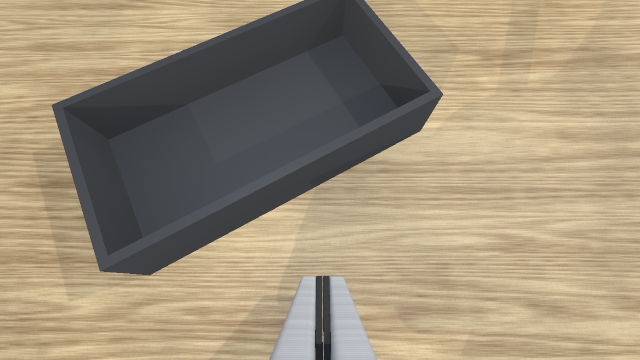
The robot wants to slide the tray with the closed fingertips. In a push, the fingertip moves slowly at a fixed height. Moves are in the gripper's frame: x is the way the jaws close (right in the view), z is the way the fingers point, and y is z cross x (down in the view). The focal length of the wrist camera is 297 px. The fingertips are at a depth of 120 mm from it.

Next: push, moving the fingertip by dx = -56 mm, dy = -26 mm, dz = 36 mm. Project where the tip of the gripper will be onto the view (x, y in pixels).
(200, 181)

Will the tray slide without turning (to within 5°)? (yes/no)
no

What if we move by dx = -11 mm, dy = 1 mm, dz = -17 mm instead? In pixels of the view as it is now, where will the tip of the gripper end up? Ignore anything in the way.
(291, 329)

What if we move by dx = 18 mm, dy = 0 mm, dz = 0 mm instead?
(368, 285)

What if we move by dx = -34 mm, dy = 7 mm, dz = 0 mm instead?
(241, 296)

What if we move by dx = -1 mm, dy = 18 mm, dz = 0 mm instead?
(320, 312)
